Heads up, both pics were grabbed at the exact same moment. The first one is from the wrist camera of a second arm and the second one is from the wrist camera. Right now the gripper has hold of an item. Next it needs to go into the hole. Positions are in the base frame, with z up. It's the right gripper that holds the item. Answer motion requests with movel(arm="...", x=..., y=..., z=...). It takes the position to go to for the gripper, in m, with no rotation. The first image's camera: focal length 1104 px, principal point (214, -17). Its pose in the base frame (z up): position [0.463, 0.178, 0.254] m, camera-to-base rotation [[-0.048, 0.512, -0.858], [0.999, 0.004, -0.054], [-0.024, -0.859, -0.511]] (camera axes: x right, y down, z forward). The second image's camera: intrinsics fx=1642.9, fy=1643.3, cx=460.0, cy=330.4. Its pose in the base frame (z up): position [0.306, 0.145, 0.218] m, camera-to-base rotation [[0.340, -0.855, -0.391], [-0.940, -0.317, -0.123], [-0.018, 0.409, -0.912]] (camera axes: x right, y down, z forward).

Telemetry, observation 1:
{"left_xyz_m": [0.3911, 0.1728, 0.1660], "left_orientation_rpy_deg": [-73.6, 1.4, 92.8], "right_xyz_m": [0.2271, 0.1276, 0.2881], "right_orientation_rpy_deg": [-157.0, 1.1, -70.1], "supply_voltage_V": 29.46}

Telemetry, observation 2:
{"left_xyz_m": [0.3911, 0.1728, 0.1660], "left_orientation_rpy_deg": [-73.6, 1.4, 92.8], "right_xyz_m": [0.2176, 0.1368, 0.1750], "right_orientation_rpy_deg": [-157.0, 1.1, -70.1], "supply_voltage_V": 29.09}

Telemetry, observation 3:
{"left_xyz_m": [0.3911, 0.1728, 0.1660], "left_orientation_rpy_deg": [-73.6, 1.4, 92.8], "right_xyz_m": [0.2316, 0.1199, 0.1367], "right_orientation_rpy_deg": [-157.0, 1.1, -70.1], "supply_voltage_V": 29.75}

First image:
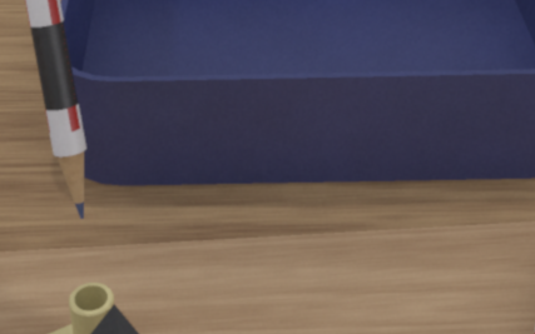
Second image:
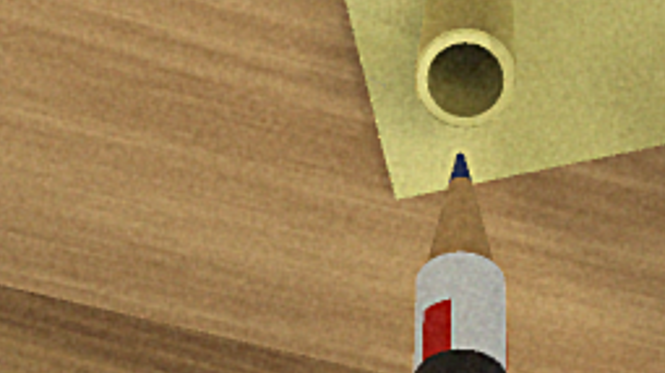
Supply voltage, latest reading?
29.75 V

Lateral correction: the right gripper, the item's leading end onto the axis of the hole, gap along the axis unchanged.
movel(arm="right", x=0.2315, y=0.1198, z=0.1367)

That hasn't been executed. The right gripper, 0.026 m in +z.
movel(arm="right", x=0.2316, y=0.1199, z=0.1627)

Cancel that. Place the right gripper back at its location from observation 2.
movel(arm="right", x=0.2176, y=0.1368, z=0.1750)
